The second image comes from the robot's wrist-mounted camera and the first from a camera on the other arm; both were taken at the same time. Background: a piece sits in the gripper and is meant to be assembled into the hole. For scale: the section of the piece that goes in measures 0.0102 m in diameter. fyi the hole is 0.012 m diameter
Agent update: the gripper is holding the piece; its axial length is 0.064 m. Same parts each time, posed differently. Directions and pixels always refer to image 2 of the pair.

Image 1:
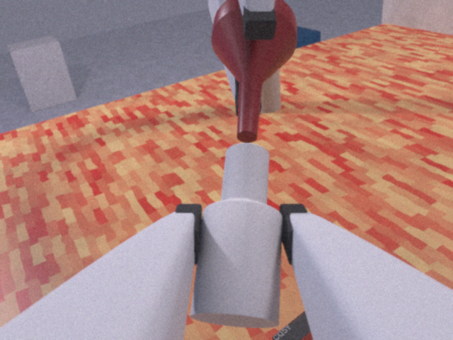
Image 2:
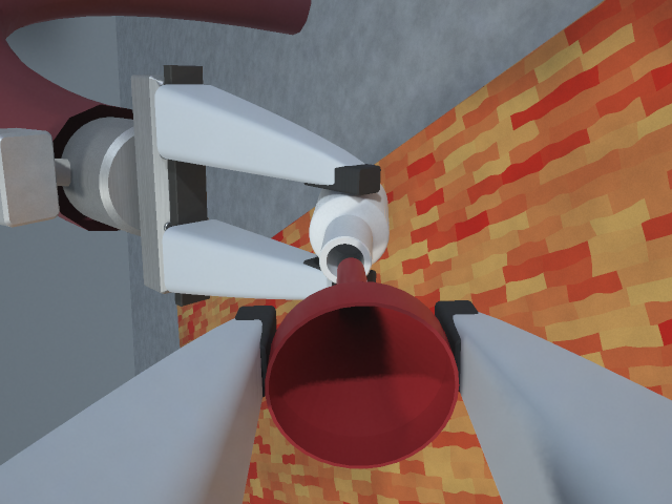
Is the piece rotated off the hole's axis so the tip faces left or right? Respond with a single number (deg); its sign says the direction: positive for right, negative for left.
-4
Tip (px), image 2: [350, 270]
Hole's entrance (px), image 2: [345, 261]
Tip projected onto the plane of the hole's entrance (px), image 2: [352, 259]

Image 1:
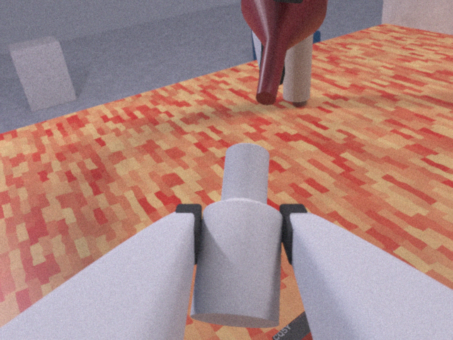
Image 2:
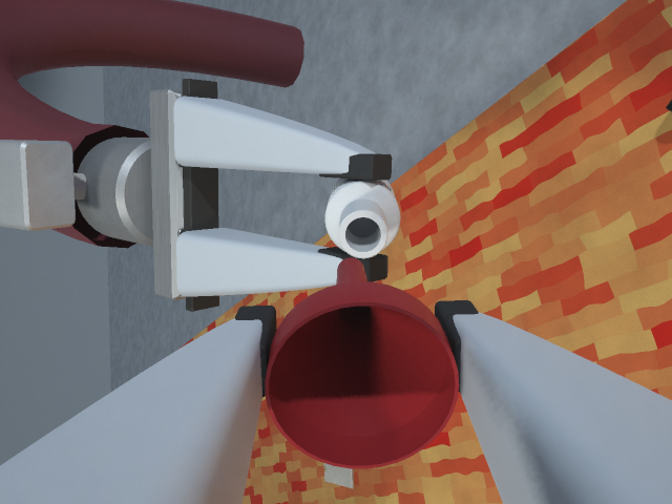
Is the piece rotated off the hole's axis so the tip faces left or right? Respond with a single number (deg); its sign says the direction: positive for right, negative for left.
-3
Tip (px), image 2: [350, 270]
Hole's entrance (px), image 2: [363, 234]
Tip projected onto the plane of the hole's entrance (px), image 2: [351, 250]
